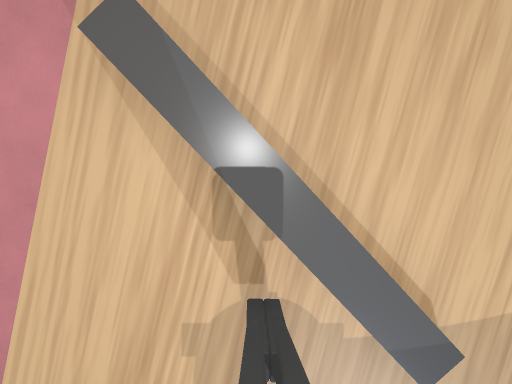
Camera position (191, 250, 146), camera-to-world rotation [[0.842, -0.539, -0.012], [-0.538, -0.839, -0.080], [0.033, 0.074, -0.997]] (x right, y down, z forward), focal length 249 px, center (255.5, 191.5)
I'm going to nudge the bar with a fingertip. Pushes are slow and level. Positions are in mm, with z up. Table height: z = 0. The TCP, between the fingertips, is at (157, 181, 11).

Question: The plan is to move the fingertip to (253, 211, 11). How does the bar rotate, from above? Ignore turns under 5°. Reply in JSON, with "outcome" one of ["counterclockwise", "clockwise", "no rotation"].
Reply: {"outcome": "counterclockwise"}
